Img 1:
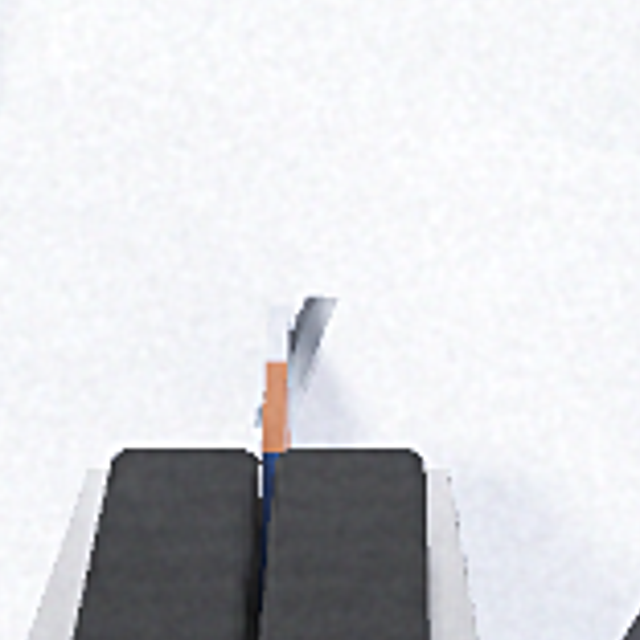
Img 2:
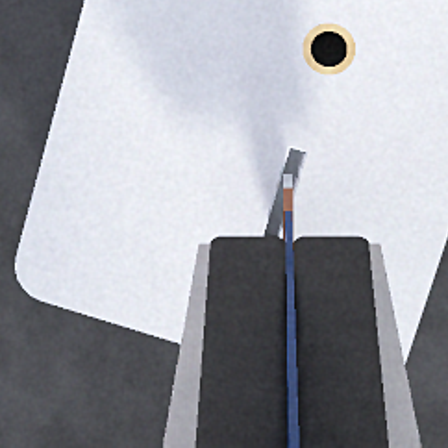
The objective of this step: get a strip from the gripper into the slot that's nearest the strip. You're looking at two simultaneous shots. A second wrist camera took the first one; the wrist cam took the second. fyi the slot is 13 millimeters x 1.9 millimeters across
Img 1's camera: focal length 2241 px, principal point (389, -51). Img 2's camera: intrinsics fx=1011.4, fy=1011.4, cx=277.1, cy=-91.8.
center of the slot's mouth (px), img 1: (294, 369)
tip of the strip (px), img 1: (282, 372)
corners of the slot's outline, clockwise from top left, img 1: (307, 297), (339, 302), (282, 435), (252, 432)
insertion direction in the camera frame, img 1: [-0.06, -0.67, 0.74]
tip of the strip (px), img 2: (287, 223)
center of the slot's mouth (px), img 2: (282, 199)
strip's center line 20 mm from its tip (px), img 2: (289, 312)
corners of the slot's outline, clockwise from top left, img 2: (290, 148), (305, 153), (275, 250), (260, 246)
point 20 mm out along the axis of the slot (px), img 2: (271, 281)
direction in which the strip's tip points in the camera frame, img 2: [0.00, -0.14, 0.99]
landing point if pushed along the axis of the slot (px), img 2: (288, 216)
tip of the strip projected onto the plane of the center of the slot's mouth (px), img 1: (281, 347)
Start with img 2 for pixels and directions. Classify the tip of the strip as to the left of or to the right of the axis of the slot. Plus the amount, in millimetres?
right, 0.9 mm
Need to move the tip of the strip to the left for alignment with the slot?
yes
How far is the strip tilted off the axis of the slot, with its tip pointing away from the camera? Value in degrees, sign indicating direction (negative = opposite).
0
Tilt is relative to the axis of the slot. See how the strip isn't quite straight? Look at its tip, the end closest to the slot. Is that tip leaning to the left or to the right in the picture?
Left
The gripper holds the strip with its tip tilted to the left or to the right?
The tip is tilted to the left.
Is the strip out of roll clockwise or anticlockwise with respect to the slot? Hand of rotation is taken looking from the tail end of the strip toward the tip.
anticlockwise
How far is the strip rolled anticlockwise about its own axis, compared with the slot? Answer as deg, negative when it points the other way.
16
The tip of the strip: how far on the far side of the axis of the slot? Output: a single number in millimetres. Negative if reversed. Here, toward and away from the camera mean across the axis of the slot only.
2.0
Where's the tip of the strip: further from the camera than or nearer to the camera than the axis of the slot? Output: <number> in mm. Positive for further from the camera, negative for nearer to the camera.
2.0
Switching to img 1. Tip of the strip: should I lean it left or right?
Left.
